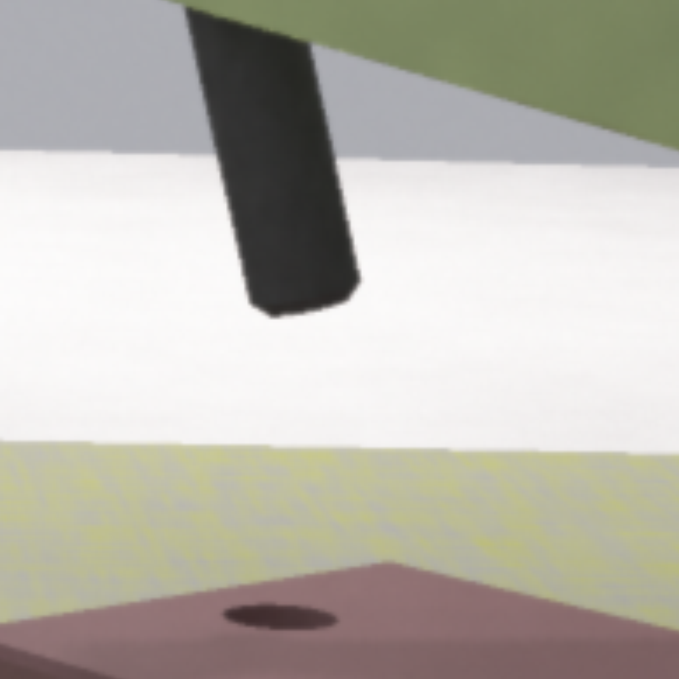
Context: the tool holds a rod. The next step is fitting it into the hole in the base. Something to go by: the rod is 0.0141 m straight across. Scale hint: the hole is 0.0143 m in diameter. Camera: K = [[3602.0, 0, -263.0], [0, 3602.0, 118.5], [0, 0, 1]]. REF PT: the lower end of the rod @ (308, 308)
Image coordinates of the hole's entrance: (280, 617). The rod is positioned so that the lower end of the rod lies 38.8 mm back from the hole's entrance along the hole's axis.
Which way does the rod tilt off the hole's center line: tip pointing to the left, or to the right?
right
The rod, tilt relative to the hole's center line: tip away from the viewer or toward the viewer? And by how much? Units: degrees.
0 deg
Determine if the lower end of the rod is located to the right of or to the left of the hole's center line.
right
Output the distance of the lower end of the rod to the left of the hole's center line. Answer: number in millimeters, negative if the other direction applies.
-2.3
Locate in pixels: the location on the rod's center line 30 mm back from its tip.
(256, 69)
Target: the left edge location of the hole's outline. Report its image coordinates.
(222, 614)
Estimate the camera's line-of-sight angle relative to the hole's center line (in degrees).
78 deg
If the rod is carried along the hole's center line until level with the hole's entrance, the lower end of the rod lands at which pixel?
(298, 619)
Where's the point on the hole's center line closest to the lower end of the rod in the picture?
(290, 306)
